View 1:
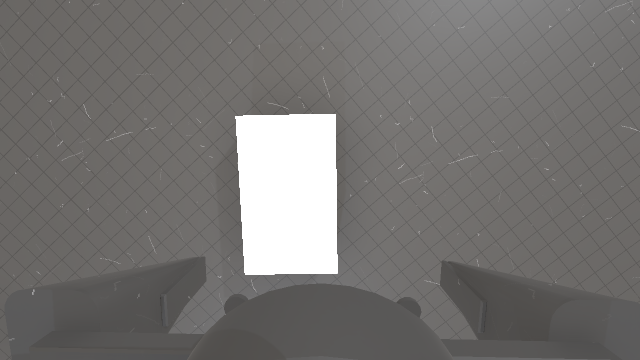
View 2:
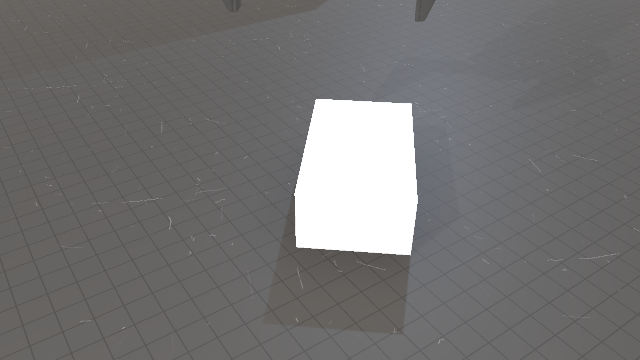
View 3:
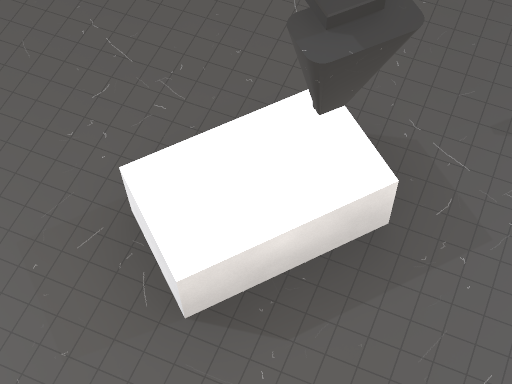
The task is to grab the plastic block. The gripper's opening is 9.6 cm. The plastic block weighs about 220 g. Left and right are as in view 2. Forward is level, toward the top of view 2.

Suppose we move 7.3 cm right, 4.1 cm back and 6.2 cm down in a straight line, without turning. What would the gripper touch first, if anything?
Nothing
